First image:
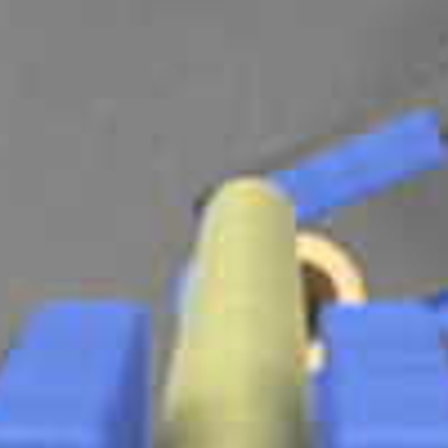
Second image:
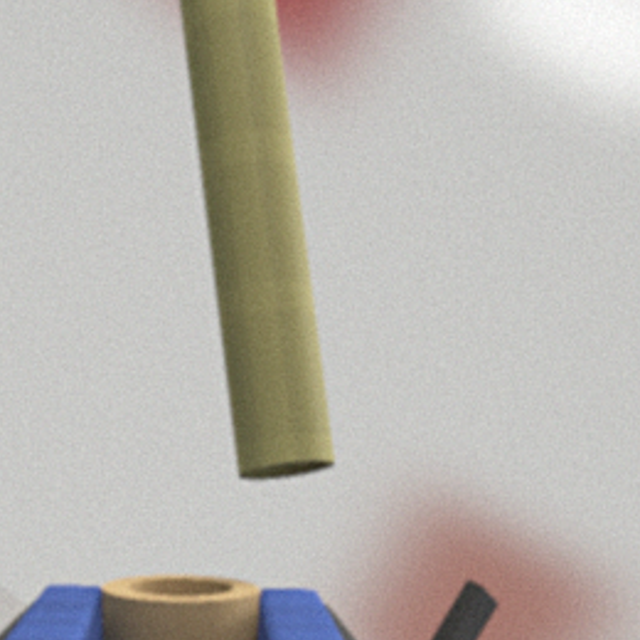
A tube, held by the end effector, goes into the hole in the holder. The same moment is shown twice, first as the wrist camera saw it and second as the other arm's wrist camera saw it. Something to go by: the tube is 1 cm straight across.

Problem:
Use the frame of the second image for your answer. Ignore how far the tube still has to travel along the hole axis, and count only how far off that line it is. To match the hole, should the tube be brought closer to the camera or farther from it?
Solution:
Closer
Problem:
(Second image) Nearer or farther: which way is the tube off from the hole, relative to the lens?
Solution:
Farther
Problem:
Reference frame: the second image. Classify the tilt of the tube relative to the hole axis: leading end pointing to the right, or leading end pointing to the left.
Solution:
Right
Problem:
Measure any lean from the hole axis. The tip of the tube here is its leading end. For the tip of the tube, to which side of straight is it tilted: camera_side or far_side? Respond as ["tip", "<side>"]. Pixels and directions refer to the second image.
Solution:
["tip", "camera_side"]
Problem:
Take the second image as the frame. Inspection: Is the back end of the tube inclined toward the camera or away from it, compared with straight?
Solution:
The back end is inclined 12° away from the camera.
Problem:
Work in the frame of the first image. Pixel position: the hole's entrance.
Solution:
(295, 303)
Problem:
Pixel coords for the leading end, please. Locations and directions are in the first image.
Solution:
(250, 224)
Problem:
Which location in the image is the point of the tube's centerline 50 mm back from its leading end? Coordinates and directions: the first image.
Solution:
(243, 325)
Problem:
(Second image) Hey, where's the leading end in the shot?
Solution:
(286, 470)
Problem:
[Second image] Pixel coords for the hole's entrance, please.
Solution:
(180, 587)
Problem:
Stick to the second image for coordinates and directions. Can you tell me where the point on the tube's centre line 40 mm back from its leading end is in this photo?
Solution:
(238, 97)
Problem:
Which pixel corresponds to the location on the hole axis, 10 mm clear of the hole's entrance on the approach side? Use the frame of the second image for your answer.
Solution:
(181, 488)
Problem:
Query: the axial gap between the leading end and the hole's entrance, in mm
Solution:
11.8 mm
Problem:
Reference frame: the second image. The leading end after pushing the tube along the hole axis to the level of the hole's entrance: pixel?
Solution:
(283, 584)
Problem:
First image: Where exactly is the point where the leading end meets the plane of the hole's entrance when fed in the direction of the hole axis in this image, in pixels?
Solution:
(236, 229)
